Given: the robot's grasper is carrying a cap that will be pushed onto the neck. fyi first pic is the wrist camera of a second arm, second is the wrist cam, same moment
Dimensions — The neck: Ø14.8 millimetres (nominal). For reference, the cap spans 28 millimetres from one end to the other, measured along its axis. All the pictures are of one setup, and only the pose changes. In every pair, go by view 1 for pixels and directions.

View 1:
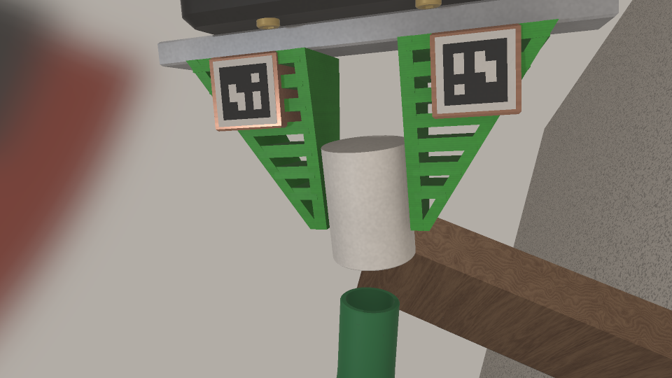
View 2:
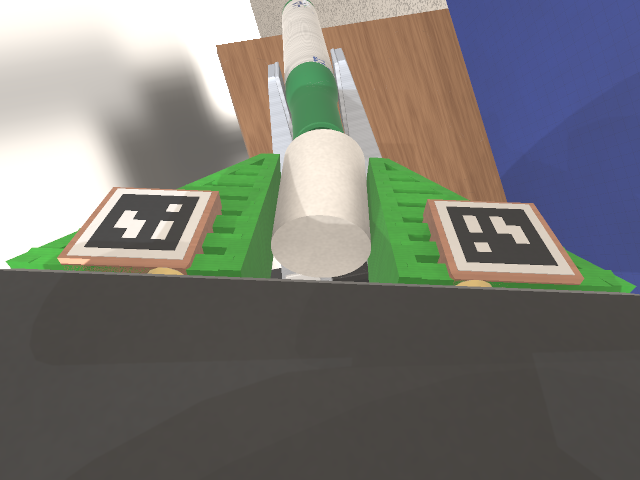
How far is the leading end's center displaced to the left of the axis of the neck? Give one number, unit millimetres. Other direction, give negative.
0

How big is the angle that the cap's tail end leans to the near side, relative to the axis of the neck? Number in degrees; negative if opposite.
3

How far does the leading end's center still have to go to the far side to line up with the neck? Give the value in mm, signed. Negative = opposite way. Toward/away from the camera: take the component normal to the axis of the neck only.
-2
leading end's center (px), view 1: [374, 253]
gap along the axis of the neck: 11 mm

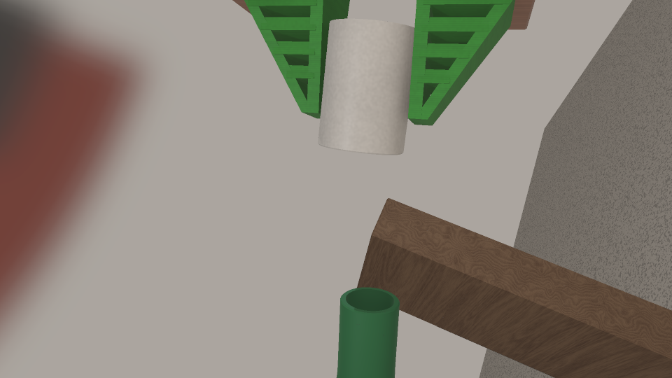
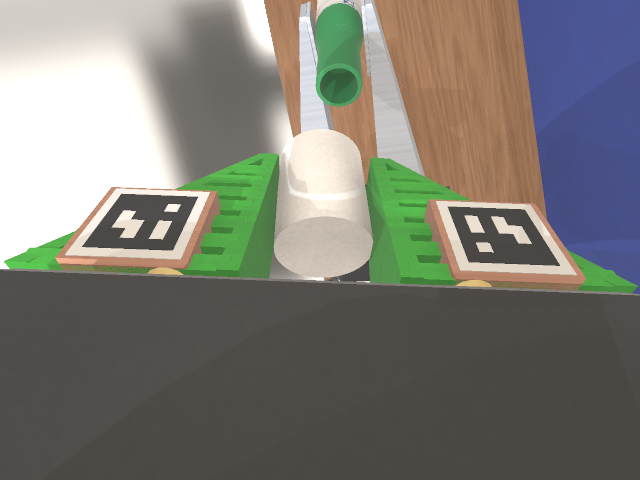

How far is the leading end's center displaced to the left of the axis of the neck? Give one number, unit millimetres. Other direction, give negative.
4

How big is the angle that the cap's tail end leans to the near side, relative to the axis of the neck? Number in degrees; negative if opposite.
-3

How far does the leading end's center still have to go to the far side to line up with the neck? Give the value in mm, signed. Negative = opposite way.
-3
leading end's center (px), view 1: [360, 148]
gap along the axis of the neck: 37 mm

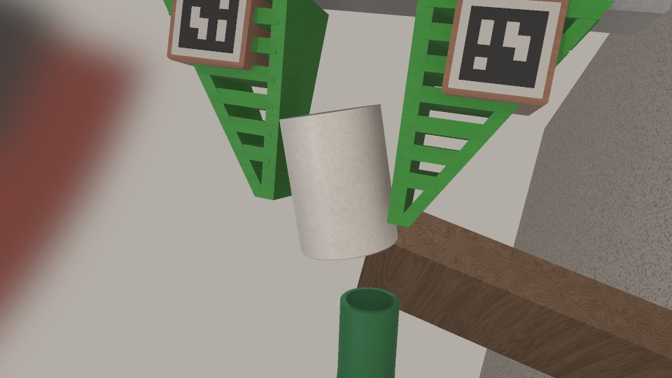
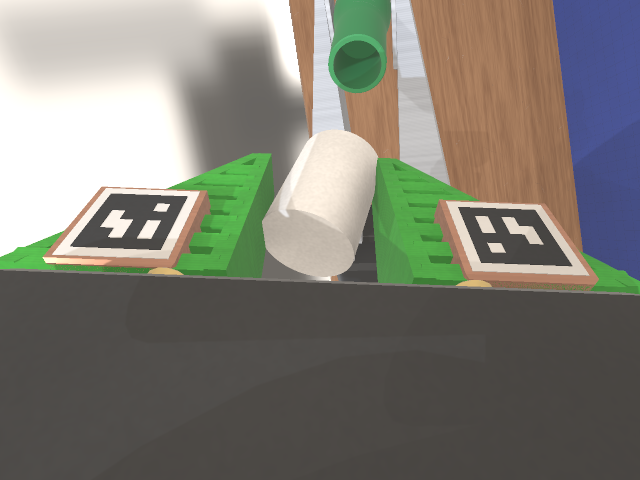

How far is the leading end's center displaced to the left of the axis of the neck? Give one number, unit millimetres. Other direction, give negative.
5

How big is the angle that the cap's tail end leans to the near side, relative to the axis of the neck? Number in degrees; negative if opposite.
-3

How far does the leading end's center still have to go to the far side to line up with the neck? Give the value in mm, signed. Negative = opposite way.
15
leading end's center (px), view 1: [349, 244]
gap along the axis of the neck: 20 mm

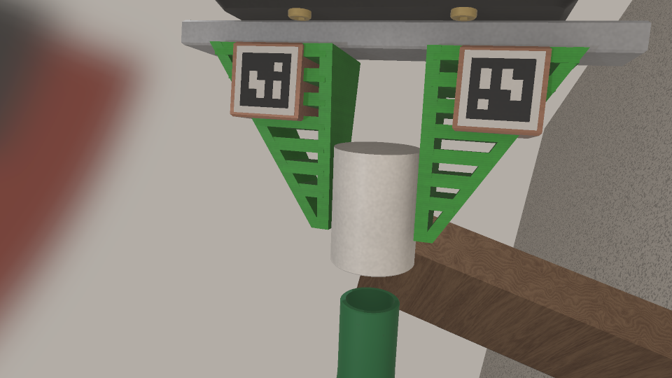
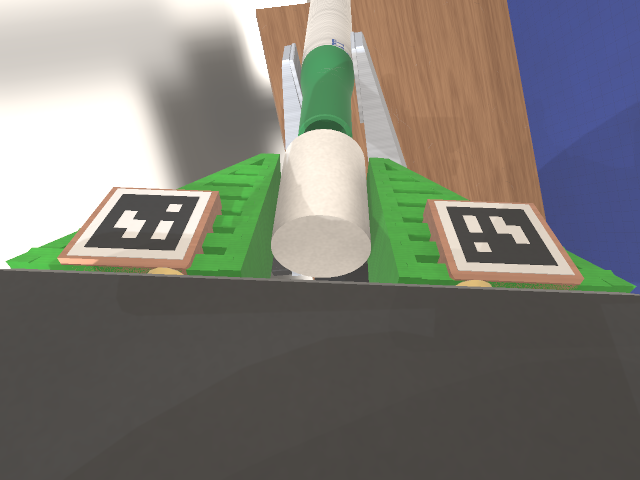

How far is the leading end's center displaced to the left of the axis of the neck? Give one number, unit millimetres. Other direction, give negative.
0

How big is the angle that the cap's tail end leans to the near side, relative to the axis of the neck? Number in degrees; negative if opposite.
0

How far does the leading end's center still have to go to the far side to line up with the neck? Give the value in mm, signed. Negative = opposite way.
0
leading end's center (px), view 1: [372, 260]
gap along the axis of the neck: 10 mm
